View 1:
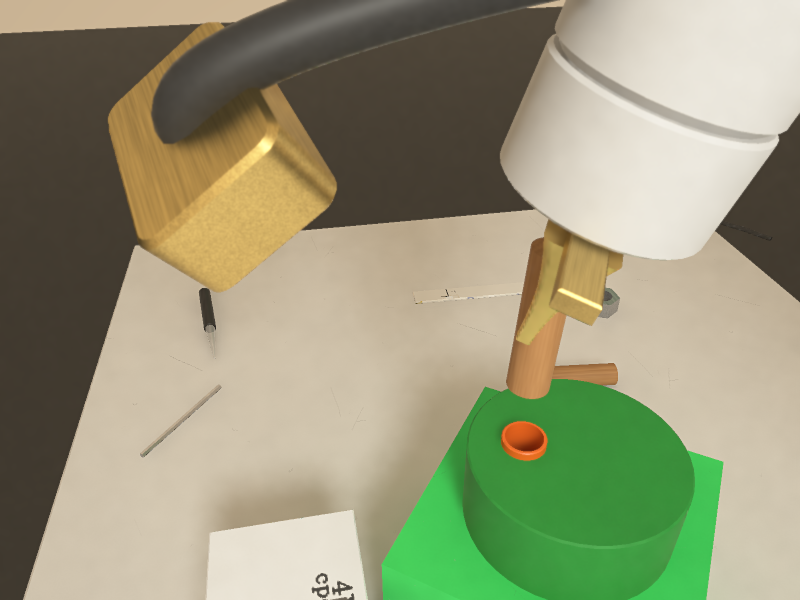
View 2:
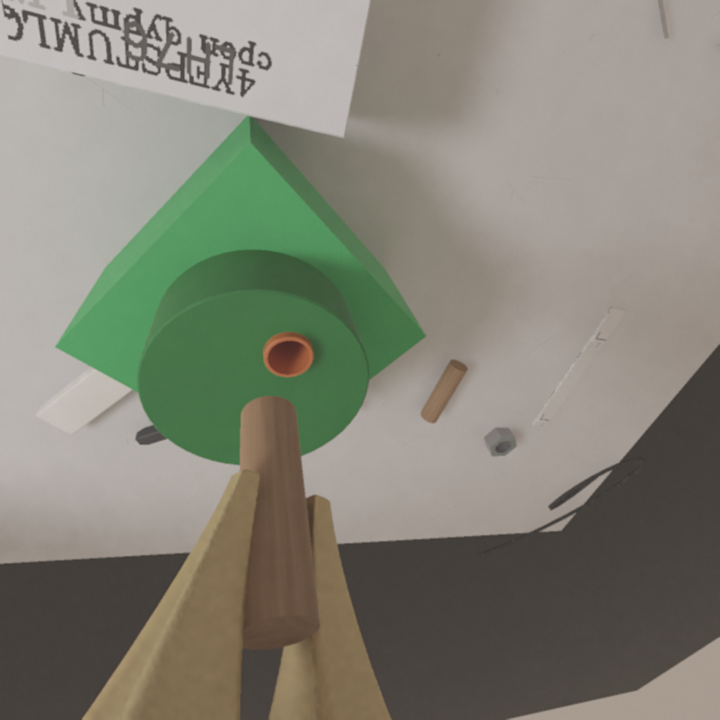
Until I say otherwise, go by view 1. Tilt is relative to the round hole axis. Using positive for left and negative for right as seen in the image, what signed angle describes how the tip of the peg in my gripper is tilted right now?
3°

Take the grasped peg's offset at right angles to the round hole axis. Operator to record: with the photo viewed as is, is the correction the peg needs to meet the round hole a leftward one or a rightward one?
Rightward

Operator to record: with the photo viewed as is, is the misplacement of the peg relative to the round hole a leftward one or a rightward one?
Leftward

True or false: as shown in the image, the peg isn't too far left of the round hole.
False

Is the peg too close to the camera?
Yes.
